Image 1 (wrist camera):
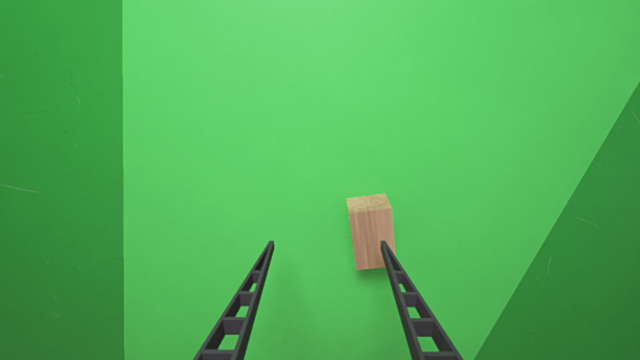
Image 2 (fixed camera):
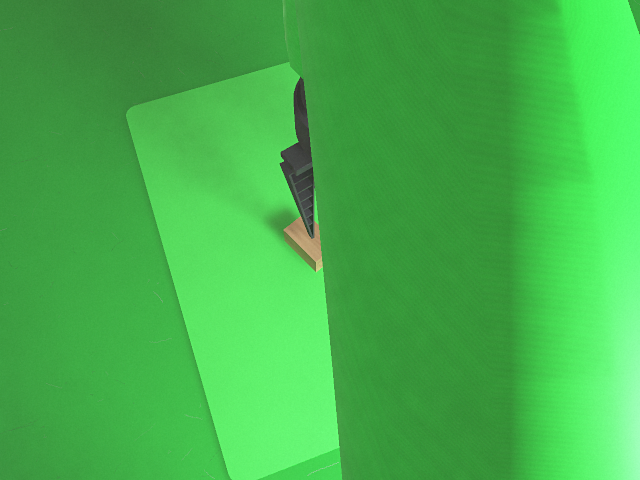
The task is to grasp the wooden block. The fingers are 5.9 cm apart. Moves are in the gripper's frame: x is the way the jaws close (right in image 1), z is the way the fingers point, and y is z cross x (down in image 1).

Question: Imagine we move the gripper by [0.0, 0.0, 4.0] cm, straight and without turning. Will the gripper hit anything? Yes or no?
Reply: Yes
